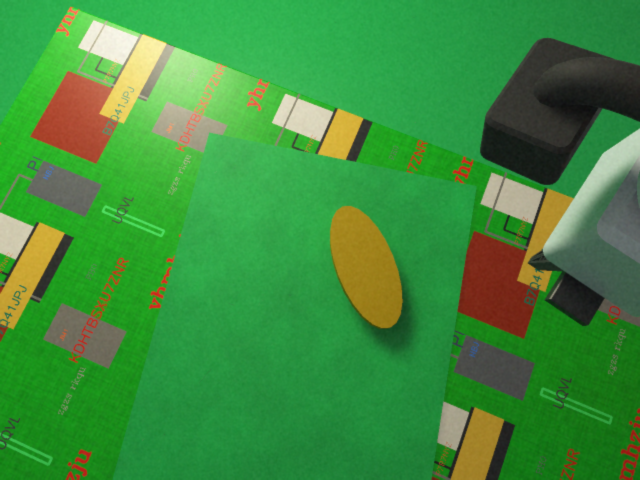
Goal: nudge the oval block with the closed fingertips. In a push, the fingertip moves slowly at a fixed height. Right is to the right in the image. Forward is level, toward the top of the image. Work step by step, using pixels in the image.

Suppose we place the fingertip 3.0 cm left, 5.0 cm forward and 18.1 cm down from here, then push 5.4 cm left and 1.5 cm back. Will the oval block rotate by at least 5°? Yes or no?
Center of mass: (364, 267)
Path: (425, 243) to (372, 258)
Looking along the push, its line passes 0.6 cm right of the center of mass.
Pushing on the right turns it counterclockwise.
Answer: Yes
